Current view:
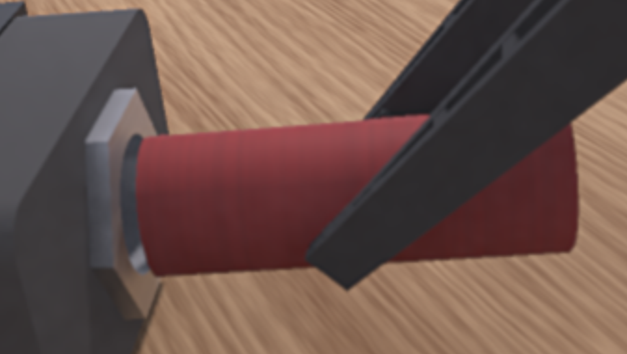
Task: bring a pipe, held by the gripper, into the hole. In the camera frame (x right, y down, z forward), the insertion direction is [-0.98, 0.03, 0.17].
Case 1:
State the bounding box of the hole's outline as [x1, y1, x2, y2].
[120, 133, 159, 274]

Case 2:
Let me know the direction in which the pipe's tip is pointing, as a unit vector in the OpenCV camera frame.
[-0.99, 0.06, 0.13]

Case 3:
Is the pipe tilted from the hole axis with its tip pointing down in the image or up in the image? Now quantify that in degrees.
down, 1°

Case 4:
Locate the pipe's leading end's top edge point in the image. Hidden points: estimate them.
[148, 136]

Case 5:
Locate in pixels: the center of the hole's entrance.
[141, 204]

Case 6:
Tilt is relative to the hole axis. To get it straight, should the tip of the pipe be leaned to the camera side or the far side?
Lean it 2° to the far side.

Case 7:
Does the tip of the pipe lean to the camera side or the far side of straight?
It leans to the camera side, by 2°.

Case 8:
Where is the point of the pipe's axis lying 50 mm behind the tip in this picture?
[381, 191]

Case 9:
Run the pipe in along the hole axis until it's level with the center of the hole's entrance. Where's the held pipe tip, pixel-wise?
[137, 207]

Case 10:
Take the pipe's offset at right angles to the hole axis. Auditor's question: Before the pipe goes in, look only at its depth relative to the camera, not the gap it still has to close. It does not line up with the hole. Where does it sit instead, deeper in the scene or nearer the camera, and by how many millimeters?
Nearer the camera, 2.8 mm

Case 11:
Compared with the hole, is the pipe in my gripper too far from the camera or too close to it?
It's too close to the camera.

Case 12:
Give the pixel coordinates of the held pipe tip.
[153, 207]
